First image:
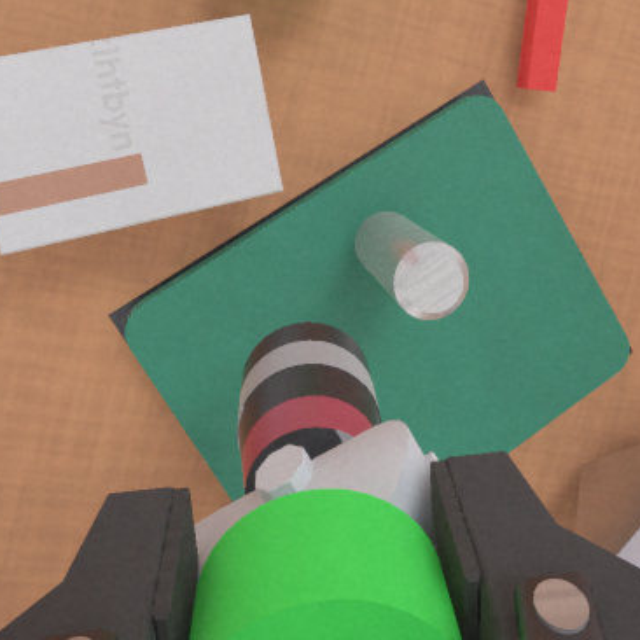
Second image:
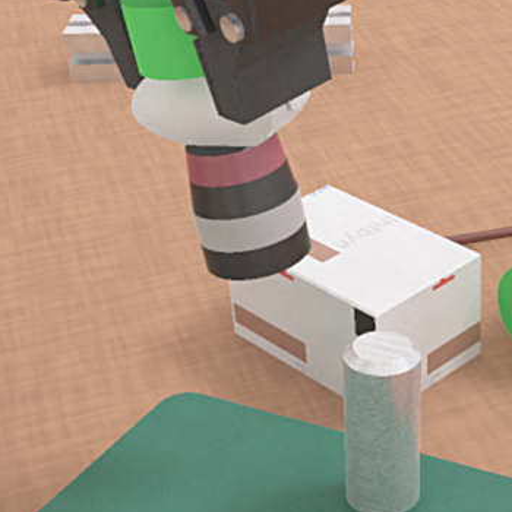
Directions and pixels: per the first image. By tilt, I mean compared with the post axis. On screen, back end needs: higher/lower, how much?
Higher, 7.6°
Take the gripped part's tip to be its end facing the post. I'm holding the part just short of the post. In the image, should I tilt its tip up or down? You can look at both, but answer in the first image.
Down
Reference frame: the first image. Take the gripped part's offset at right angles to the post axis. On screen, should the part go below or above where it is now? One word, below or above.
above
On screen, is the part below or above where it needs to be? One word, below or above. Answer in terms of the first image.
below
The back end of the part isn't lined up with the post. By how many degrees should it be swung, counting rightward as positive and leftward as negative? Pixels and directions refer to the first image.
+6.5°
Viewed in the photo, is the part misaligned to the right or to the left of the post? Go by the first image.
Left
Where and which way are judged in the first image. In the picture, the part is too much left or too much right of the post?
Too much left
